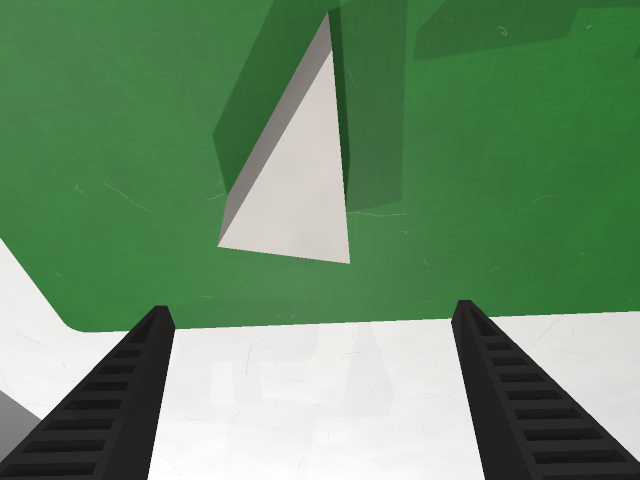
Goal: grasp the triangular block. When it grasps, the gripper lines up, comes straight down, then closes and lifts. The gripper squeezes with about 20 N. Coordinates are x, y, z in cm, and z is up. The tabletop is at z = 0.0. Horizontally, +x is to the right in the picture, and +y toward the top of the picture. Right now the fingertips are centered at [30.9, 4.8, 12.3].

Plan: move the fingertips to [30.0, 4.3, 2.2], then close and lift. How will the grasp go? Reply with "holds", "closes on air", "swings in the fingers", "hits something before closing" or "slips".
holds
